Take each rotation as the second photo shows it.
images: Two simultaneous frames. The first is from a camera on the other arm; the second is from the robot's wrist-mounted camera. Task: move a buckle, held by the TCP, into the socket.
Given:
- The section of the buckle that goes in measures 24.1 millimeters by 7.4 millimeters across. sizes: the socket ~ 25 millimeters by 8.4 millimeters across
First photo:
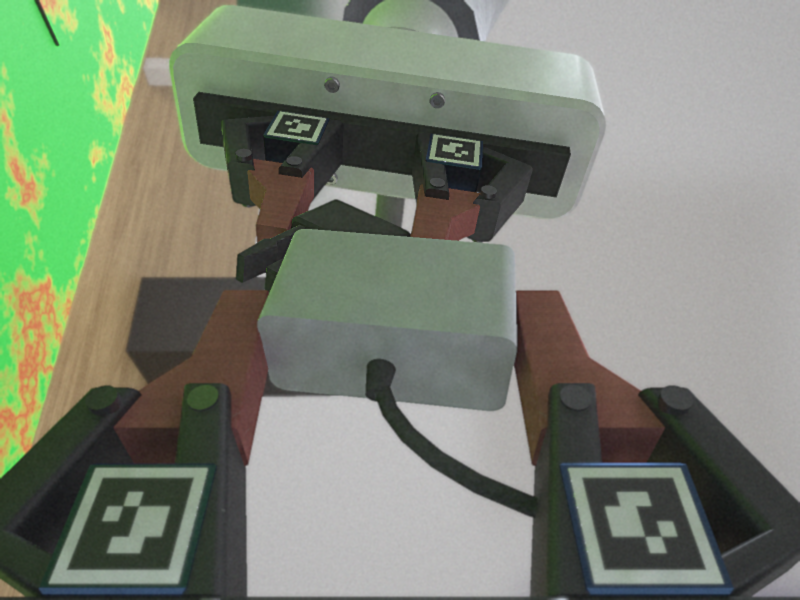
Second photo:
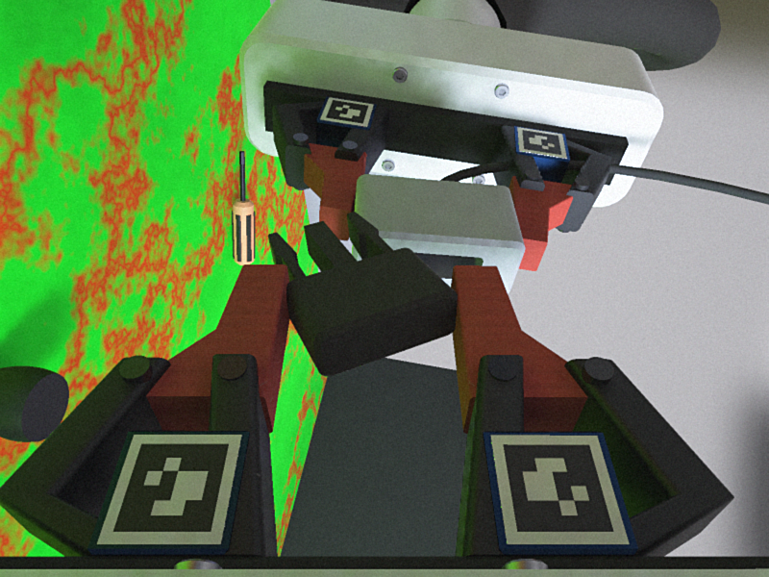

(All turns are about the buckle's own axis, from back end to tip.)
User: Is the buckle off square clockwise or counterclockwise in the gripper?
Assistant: Counterclockwise

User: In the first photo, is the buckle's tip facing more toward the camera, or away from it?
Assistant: Toward
